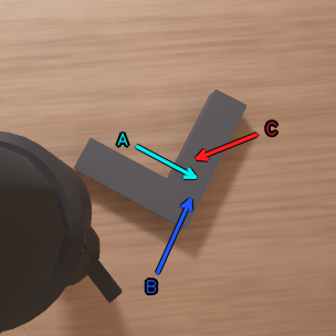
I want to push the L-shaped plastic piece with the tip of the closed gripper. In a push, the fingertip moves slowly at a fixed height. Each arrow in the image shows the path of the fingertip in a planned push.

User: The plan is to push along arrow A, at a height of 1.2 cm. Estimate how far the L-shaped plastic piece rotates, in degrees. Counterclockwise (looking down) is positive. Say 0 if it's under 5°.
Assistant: 0
